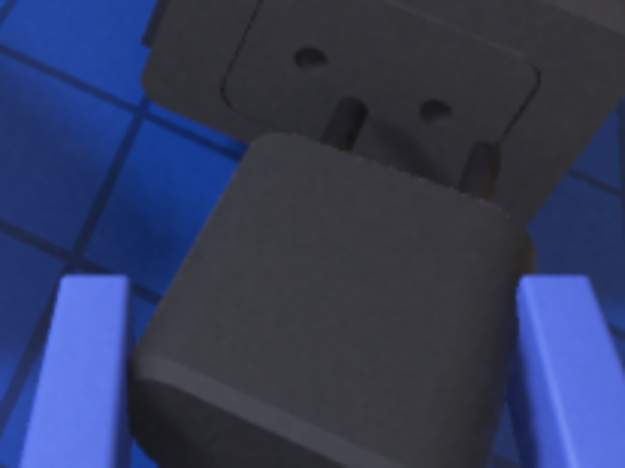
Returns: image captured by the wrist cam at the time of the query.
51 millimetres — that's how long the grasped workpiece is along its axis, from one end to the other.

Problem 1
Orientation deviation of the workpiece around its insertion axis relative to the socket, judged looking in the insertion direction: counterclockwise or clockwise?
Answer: counterclockwise
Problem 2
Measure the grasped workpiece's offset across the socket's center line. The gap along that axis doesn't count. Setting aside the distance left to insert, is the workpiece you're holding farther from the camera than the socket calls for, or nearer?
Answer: Farther
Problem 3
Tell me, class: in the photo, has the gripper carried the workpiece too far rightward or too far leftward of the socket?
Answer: It has carried it too far rightward.
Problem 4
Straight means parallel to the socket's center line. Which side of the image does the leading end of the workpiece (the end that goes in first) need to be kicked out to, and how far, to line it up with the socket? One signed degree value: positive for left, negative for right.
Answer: 11°
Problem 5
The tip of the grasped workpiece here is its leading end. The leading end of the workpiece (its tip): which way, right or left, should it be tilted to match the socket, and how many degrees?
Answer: Left, 11°
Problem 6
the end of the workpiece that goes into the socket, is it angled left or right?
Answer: right
